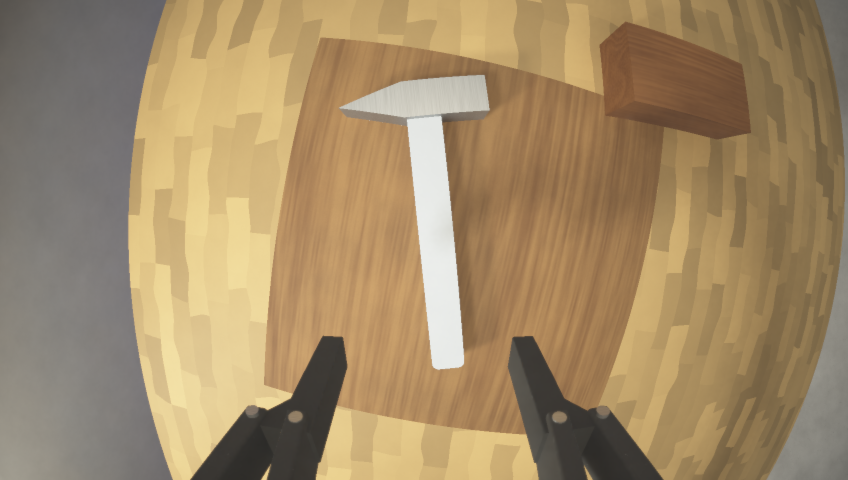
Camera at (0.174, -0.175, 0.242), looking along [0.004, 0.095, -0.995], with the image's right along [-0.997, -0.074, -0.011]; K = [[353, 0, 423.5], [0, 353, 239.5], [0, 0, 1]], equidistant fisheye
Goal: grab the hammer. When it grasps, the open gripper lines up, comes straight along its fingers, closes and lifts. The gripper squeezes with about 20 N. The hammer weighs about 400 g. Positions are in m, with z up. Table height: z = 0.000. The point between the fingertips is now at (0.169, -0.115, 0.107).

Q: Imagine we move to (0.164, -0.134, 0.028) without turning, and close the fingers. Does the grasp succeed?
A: No

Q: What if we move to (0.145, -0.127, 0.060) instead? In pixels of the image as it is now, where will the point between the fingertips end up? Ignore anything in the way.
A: (474, 301)

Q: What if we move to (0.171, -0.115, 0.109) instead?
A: (424, 356)

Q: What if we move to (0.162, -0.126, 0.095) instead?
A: (446, 320)

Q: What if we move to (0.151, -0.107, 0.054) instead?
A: (458, 330)
